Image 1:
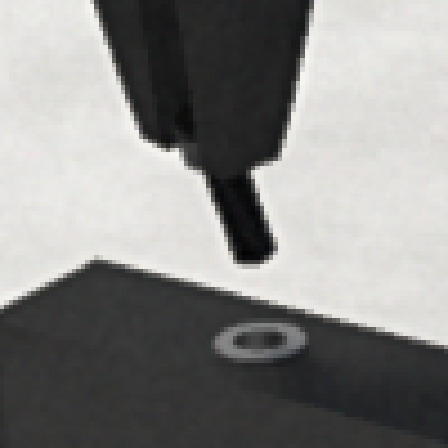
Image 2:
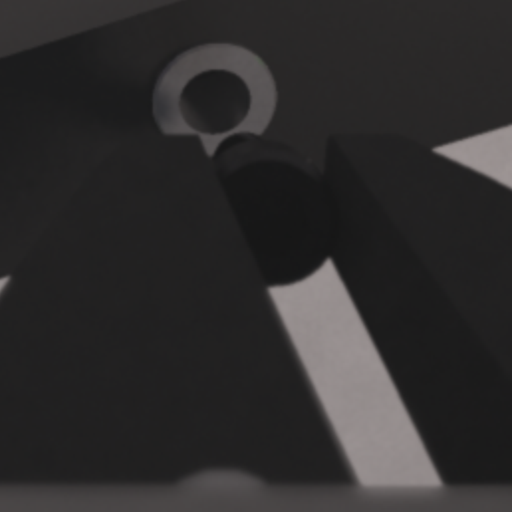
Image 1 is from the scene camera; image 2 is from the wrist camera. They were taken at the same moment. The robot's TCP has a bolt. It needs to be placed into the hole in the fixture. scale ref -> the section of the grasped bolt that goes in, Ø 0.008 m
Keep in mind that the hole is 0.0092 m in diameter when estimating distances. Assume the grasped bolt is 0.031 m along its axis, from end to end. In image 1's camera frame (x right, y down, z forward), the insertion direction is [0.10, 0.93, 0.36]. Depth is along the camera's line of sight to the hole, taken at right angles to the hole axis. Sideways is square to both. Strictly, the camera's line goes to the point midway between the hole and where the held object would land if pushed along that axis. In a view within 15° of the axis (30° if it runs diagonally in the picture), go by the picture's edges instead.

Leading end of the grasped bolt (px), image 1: [255, 252]
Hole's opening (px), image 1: [260, 339]
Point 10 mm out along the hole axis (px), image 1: [256, 285]
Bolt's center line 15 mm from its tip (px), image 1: [231, 187]
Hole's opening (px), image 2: [214, 102]
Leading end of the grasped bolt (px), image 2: [245, 165]
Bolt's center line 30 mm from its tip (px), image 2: [269, 217]
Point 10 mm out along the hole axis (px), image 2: [231, 138]
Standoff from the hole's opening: 15.8 mm
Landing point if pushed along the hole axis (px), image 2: [218, 105]
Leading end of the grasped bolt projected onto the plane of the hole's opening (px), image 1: [261, 338]
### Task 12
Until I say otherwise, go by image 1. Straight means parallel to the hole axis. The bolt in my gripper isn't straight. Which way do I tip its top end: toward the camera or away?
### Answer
Away from the camera.
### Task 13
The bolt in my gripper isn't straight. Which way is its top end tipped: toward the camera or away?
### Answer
Toward the camera.
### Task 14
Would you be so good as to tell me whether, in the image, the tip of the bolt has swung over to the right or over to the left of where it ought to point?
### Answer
It has swung 11.8° over to the right.
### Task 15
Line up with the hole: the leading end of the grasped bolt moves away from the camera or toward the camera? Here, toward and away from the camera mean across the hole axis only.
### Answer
Toward
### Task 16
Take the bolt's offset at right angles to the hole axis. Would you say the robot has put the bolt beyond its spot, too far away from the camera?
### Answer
Yes
